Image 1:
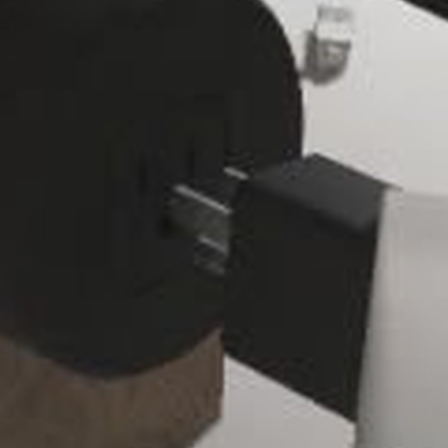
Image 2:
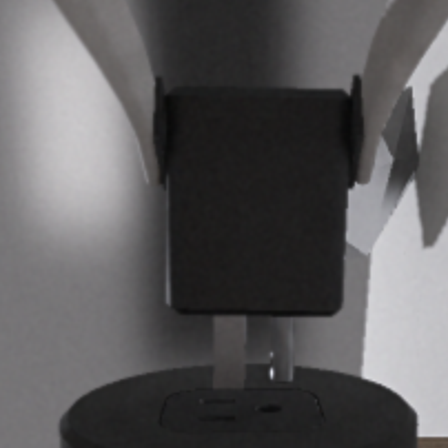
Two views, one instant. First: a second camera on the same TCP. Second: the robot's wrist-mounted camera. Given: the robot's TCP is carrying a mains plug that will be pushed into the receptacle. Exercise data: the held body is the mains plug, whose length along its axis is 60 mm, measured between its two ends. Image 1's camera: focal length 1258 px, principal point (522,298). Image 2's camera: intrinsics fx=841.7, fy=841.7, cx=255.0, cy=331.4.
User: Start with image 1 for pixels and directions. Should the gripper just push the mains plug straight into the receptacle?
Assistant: No. Swing the mains plug's rear end 3 degrees up in the image and 2 degrees farther from the camera, pivoting on its tip. Shift the mains plug 2.2 mm up in the image and 1.6 mm closer to the camera. Then guide it straight in.
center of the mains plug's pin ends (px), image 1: (197,218)
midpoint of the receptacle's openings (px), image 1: (169,194)
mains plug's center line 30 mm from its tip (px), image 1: (326,280)
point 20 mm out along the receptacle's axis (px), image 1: (258,229)
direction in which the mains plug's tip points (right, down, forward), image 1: [-0.84, -0.38, 0.40]
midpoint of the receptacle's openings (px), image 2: (241,408)
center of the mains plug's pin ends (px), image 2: (254,380)
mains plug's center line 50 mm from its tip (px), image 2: (258,138)
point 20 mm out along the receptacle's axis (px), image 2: (240,316)
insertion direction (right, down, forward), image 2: [0.01, 0.98, 0.20]
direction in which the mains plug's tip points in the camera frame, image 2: [-0.02, 0.96, 0.27]
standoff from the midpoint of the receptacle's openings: 6.2 mm
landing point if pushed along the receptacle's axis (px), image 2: (254,408)
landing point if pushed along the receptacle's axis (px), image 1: (170,208)
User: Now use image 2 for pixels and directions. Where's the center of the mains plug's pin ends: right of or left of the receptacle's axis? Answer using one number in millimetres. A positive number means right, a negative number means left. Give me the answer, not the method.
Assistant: 2.7
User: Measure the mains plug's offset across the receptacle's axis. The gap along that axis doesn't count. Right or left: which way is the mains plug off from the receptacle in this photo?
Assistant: It's off to the right.
